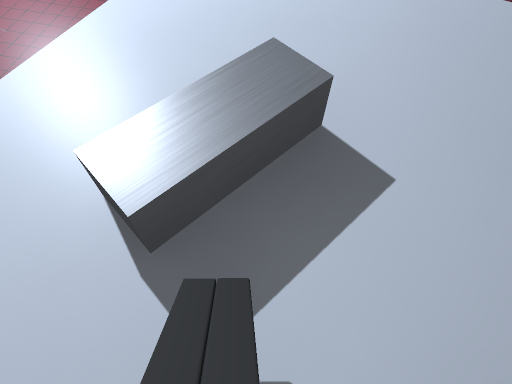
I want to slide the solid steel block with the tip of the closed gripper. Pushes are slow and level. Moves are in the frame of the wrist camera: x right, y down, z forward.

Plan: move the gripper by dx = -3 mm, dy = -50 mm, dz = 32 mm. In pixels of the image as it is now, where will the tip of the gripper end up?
[219, 144]

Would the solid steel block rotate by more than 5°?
Yes

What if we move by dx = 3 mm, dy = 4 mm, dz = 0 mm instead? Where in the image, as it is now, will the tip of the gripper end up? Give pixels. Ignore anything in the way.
[226, 307]

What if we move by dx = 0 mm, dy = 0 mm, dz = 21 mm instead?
[223, 278]

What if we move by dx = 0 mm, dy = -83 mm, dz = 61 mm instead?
[231, 85]

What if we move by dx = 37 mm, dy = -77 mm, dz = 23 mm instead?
[322, 69]
